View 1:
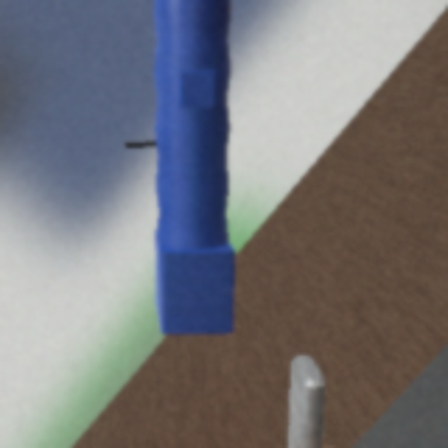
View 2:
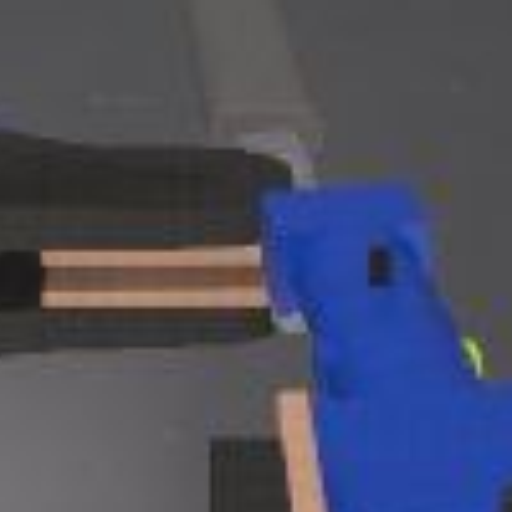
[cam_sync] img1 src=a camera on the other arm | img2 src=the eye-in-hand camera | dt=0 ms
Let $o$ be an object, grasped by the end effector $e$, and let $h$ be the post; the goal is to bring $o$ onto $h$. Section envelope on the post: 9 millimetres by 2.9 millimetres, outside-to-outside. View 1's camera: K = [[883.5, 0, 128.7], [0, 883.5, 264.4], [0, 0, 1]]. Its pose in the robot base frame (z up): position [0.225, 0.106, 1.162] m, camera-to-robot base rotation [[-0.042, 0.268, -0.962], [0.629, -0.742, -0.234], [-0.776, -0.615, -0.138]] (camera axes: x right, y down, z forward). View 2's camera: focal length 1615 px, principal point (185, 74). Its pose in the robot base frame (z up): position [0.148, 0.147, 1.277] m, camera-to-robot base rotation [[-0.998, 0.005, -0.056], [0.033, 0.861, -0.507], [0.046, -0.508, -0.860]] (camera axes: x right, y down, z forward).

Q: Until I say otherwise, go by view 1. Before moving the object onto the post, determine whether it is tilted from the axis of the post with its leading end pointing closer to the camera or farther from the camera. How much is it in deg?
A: Closer, 3°
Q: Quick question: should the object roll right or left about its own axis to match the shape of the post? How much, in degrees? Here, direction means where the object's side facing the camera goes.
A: Left, 2°
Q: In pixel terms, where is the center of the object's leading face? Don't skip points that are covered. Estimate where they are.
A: (192, 317)
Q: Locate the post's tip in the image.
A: (308, 367)
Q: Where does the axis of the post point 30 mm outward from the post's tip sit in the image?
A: (318, 115)
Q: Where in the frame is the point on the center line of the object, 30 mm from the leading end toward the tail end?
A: (192, 58)
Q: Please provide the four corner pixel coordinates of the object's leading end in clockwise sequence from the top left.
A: (154, 302), (219, 300), (234, 334), (161, 336)
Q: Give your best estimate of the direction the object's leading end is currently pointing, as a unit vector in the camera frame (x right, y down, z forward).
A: [0.02, 0.97, 0.22]
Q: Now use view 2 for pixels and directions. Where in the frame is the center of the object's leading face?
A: (334, 225)
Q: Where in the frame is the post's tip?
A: (318, 323)
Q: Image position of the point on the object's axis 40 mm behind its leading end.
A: (438, 458)
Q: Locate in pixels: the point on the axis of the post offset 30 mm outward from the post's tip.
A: (364, 493)
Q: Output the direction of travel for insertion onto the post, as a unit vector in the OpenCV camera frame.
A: [-0.05, -0.34, 0.94]
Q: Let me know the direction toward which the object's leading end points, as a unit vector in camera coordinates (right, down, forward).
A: [-0.10, -0.33, 0.94]
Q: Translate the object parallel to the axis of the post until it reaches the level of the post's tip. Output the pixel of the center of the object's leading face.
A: (325, 198)
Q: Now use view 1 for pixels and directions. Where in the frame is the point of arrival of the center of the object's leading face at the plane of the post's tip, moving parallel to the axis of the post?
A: (191, 366)
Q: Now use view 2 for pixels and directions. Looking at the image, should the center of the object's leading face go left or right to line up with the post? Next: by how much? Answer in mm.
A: Left, 4.3 mm
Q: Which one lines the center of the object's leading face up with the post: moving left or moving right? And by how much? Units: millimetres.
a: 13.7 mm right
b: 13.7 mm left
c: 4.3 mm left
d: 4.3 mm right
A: c
